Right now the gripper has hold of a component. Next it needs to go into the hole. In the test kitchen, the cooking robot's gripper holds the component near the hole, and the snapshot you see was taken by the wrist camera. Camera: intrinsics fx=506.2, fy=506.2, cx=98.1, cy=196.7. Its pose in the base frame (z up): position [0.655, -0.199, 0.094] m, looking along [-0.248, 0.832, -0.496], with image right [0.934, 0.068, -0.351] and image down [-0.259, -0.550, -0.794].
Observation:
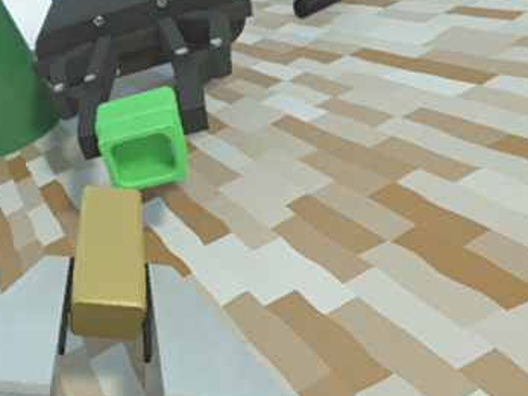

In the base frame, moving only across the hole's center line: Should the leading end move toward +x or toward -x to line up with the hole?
+x
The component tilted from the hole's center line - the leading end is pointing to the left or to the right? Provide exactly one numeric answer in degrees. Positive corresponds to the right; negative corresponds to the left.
0
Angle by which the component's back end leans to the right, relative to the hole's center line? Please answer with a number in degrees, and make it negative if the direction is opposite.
0
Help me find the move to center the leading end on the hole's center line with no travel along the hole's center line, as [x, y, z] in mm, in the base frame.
[10.1, 0.3, -4.4]
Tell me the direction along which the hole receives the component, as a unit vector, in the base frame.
[0.00, 1.00, 0.07]
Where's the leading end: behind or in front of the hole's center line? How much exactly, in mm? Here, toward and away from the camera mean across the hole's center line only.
1 mm in front
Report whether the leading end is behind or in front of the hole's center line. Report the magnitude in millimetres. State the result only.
1 mm in front
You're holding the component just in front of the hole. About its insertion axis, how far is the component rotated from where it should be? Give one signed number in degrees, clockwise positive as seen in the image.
+23°
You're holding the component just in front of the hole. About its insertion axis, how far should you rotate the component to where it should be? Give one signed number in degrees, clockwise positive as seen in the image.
-23°
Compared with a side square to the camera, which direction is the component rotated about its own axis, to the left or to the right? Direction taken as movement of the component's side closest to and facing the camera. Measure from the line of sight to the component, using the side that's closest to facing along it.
Right
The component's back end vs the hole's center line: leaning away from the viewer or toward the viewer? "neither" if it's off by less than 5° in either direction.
neither
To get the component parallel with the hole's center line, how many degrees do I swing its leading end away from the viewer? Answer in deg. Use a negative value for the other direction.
1
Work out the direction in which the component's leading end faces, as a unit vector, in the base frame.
[0.00, 1.00, 0.09]
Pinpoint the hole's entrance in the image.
(143, 160)
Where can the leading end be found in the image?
(110, 204)
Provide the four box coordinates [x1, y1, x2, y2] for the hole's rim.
[108, 133, 177, 186]
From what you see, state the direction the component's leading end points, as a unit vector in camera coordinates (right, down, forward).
[0.04, -0.62, 0.78]
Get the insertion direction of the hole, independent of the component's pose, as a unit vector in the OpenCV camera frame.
[0.04, -0.61, 0.79]
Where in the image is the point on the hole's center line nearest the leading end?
(145, 206)
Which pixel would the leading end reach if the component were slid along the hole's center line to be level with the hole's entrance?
(112, 158)
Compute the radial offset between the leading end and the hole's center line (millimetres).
11
